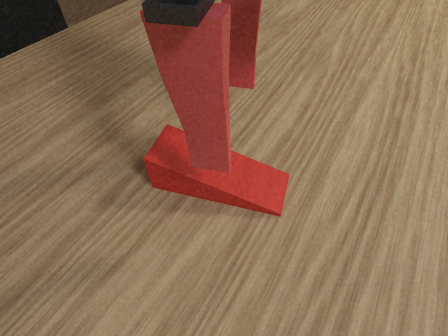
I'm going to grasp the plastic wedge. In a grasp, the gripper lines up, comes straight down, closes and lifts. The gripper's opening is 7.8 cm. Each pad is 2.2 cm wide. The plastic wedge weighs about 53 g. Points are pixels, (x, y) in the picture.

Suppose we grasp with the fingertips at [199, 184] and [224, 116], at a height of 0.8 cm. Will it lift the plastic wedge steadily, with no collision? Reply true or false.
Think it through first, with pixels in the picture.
Way in: a finger hits the plastic wedge at [181, 168].
Answer: false
